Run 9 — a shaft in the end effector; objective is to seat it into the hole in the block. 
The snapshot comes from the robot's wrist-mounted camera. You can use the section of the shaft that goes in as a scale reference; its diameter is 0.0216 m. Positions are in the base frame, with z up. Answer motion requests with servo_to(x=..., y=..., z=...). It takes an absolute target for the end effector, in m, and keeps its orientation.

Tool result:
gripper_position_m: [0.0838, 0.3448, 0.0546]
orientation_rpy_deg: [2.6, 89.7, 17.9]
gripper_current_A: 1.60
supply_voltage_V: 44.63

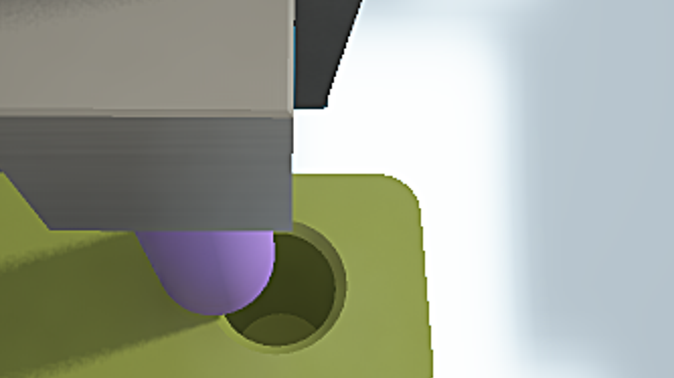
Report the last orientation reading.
[2.6, 89.7, 17.9]

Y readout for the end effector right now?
0.3448 m
